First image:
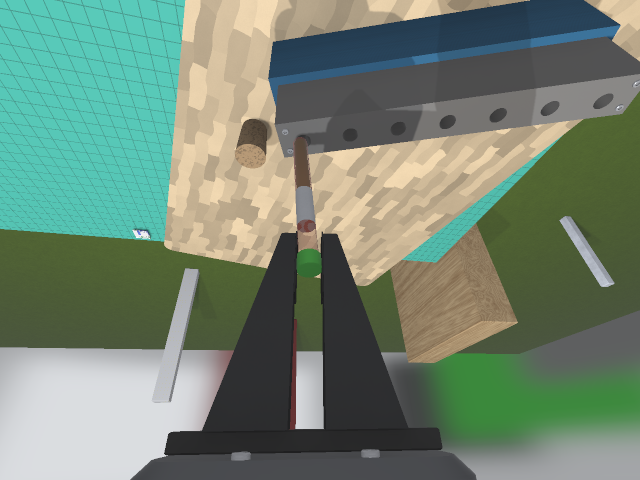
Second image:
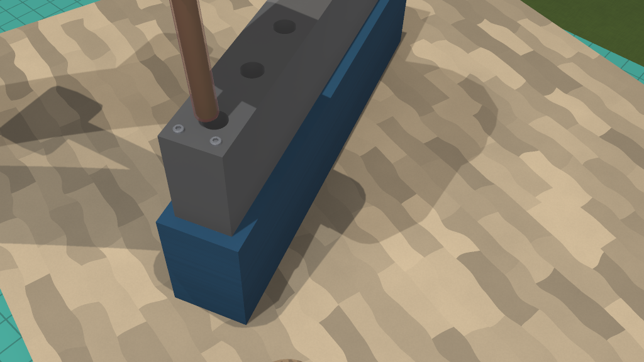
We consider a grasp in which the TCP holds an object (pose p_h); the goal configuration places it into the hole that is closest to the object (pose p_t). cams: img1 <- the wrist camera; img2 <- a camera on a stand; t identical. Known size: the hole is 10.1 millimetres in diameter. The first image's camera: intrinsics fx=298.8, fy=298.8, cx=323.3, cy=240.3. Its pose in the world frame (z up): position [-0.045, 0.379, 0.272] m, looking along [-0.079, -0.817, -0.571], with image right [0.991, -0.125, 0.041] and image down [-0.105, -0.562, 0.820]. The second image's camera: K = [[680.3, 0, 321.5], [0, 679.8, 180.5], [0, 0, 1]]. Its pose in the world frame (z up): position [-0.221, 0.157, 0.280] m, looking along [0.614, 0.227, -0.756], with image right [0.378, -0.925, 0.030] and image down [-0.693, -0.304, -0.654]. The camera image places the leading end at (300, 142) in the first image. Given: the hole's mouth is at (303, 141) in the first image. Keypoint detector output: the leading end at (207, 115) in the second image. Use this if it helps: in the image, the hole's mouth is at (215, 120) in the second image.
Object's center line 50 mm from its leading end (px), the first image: (303, 192)
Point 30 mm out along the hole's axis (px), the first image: (303, 172)
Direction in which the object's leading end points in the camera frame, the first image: [-0.09, -0.75, 0.66]
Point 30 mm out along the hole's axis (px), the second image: (207, 55)
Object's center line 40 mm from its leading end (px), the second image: (187, 16)
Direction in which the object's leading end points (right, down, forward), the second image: [0.04, 0.73, 0.69]
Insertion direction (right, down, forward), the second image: [-0.03, 0.65, 0.76]
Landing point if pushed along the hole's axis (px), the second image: (208, 121)
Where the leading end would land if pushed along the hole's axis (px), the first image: (300, 139)

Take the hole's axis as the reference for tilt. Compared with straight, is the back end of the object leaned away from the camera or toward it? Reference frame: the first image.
Toward the camera

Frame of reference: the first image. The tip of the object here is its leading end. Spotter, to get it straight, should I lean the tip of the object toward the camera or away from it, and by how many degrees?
Toward the camera, 7°

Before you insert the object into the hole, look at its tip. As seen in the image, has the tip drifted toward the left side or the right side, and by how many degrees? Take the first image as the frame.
The left side, 3 degrees

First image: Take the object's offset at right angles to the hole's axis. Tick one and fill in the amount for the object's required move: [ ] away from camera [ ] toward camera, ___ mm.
Away from camera, 1 mm

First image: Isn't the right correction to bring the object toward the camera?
No
